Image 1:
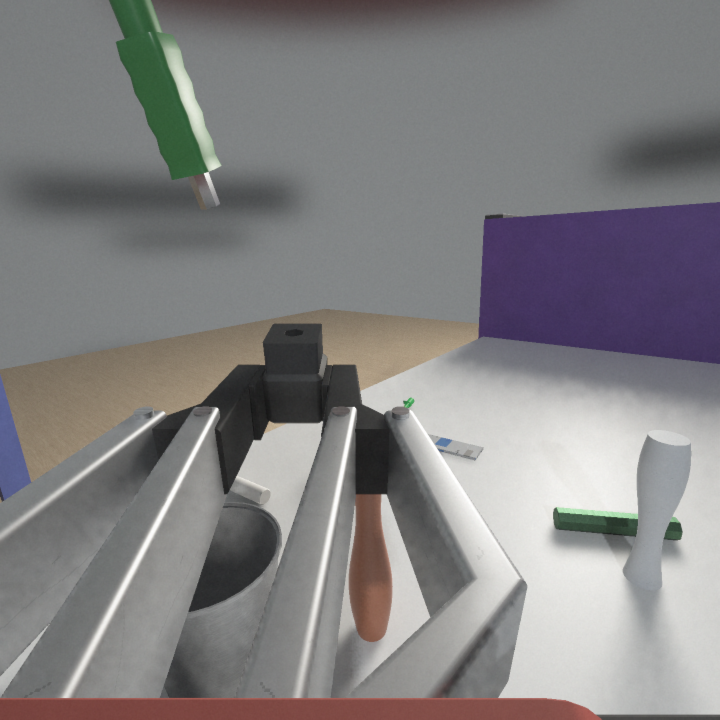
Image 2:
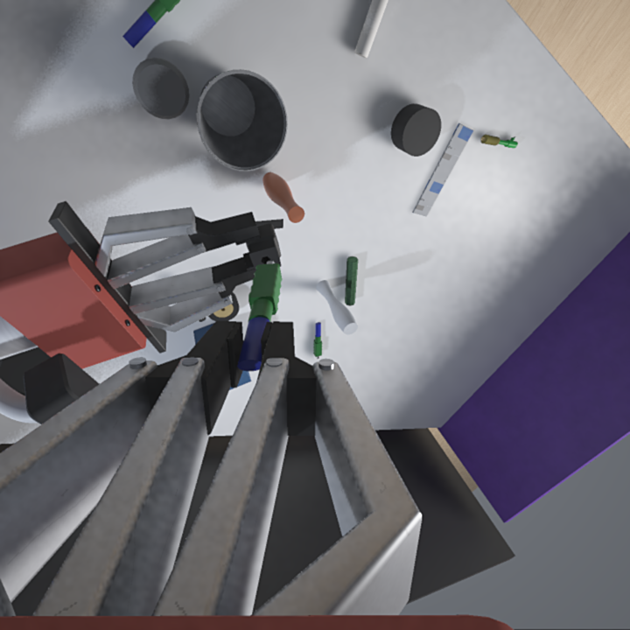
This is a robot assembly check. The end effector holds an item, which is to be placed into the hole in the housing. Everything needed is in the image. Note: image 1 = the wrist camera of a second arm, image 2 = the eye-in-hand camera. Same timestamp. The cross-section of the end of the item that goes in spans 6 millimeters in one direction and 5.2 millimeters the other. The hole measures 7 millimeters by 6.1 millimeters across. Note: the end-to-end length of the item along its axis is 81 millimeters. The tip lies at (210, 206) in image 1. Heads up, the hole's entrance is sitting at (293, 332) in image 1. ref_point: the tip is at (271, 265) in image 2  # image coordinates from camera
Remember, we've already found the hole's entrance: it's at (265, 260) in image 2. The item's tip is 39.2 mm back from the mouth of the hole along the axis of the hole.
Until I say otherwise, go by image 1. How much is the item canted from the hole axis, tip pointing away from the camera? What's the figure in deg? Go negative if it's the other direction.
6

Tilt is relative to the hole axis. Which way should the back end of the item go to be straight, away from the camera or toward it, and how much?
Away from the camera, 6 degrees.
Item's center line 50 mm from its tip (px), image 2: (260, 317)

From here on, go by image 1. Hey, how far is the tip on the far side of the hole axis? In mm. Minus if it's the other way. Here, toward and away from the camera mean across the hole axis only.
12

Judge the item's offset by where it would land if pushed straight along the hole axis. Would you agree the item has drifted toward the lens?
No

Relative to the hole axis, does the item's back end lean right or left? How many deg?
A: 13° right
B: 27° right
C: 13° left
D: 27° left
C

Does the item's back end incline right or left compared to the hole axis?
Left
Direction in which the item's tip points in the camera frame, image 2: [-0.01, -0.58, 0.81]
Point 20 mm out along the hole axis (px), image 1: (289, 273)
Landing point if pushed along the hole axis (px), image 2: (264, 228)
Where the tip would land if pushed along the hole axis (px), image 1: (228, 326)
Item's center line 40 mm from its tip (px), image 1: (147, 45)
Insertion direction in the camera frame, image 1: [0.00, 0.90, 0.43]
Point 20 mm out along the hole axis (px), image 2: (268, 278)
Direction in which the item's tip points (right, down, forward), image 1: [0.19, 0.81, 0.55]

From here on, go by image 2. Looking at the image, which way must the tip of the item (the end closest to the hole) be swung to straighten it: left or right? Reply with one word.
left

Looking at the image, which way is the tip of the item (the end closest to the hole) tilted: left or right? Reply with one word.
right
